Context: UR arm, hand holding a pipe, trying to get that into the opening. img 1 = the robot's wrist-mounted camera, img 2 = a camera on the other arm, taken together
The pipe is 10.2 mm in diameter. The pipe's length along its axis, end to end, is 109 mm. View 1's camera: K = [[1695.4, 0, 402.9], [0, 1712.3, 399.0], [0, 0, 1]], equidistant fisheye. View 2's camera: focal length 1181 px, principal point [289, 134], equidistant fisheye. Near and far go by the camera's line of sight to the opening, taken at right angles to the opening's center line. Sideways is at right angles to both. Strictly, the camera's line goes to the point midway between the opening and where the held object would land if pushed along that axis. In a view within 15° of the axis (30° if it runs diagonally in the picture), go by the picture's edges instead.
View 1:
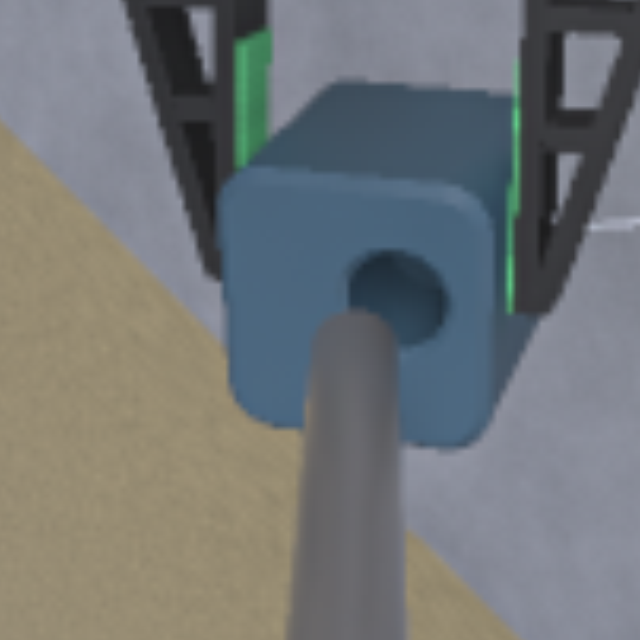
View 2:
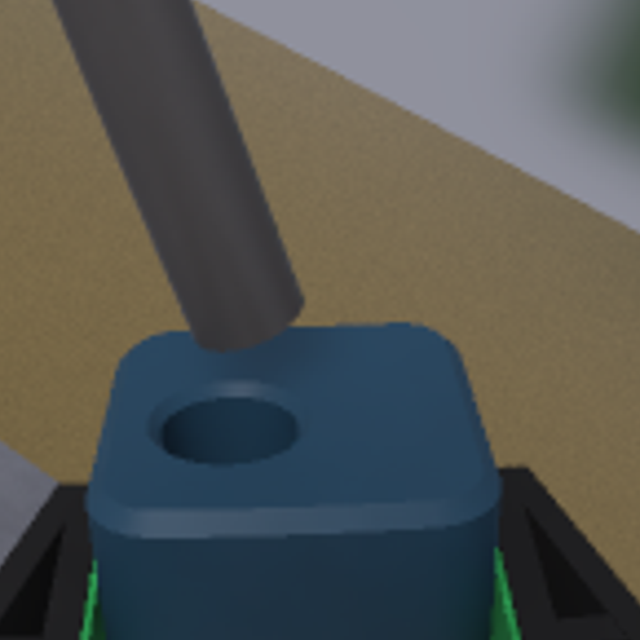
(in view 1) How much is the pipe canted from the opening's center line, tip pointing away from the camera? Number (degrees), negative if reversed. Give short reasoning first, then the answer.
Tip at [354, 351]
50 mm back along its center line: [348, 570]
If it were straight, that would be at [191, 592]
The difference has a component of 90.7 px closer to the camera
At about 8.55 px/mm, that's 90.7 / 8.55 = 10.6 mm
Its back end leans asin(10.6 / 50) = 12° that way, so its tip points farther from the camera
Final answer: 12
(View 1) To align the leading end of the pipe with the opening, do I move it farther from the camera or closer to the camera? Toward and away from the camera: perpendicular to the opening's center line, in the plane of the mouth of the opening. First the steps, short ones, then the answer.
View 1: tip at [354, 351], opening at [394, 304]
View 2: tip at [248, 317], opening at [228, 420]
Let g be the gap along the axis, d the offset away from view 1's camera, and s the offset to the right in view 1
s ≈ -0.8 mm
In view 1 it looks 7.0 mm out along the axis: 0.5 g + 0.87 d = 7.0
In view 2 it looks 8.9 mm out along the axis: 0.86 g + 0.42 d + 0.29 s = 8.9
Solving: g = 9.3 mm, d = 2.7 mm
Final answer: Closer
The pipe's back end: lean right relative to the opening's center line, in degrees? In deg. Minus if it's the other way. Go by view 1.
12
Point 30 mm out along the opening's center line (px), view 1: [314, 424]
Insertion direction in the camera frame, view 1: [0.27, -0.46, 0.85]
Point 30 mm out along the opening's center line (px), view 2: [209, 91]
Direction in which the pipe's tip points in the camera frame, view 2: [0.32, 0.88, 0.35]
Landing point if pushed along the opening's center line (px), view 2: [253, 408]
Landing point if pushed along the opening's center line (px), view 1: [377, 318]
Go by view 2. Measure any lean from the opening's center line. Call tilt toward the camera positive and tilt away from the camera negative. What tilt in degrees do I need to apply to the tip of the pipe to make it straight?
+4°
